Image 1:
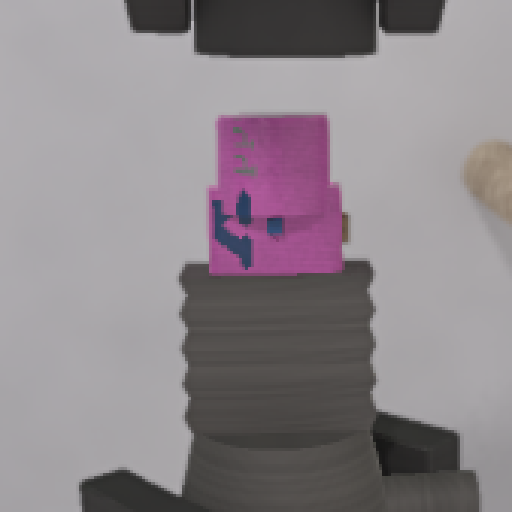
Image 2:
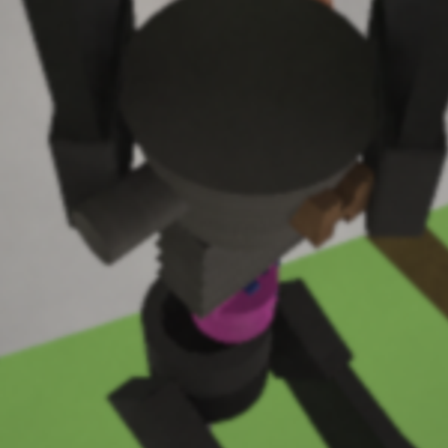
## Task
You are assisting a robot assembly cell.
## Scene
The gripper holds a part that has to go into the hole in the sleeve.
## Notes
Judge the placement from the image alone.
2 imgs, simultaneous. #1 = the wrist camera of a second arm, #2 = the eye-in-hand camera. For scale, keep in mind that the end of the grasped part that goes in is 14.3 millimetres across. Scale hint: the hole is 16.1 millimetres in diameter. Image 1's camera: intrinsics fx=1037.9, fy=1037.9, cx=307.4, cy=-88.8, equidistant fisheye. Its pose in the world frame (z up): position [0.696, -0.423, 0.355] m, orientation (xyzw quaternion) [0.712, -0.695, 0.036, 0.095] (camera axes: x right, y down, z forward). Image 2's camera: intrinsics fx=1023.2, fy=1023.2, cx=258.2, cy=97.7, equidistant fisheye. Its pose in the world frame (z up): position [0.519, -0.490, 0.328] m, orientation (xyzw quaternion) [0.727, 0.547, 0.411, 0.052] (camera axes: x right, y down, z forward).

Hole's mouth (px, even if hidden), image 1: (285, 52)
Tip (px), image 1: (272, 115)
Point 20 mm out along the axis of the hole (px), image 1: (285, 202)
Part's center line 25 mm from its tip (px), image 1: (277, 309)
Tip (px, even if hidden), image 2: (232, 305)
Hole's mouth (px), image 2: (206, 313)
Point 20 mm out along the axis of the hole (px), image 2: (204, 253)
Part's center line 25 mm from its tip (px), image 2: (238, 235)
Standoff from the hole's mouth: 7.7 mm
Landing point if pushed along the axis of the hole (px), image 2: (232, 327)
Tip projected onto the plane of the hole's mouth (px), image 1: (272, 54)
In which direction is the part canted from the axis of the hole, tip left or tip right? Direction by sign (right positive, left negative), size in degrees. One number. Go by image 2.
-1.9
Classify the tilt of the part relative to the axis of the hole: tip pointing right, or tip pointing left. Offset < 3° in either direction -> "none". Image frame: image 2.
none
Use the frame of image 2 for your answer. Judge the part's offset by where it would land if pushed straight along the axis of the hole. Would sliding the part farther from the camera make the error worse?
No
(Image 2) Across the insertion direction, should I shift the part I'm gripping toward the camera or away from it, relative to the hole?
I should shift it away from the camera.
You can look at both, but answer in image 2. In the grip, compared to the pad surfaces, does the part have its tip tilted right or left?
Left
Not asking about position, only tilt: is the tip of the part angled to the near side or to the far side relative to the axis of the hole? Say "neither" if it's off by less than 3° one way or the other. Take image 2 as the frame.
Far side
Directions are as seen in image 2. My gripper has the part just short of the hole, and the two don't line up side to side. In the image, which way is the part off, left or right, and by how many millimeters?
Right, 4.5 mm
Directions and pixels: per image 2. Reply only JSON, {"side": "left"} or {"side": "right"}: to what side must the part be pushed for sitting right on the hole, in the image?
{"side": "left"}
